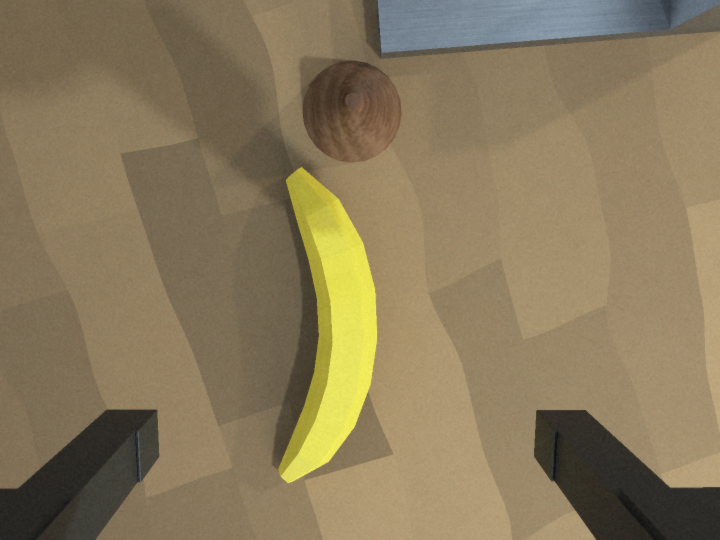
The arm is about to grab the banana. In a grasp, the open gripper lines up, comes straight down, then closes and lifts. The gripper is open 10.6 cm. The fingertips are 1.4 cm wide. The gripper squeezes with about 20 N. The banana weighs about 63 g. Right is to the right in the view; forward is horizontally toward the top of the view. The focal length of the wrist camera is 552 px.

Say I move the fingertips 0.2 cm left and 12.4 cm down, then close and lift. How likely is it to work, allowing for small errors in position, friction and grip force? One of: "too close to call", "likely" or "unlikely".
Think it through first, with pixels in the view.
Open fingertips: (239, 326) and (449, 327)
Their height above the table: 0.5 cm
Way in: clear.
The fingers overlap it by 2.0 cm from their tips.
Width at the pads: 2.8 cm
Once gripped, the pads press on it head-on.
Weight: about 63 g
Center of mass: (333, 335), 0.7 cm horizontally from the middle of where it's gripped
The pads can hold that.
Answer: likely

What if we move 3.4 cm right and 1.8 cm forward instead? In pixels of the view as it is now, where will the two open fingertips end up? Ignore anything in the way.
(280, 371) and (659, 372)

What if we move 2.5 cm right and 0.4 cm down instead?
(250, 426) and (615, 426)

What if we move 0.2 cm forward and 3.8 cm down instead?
(195, 379) and (498, 379)
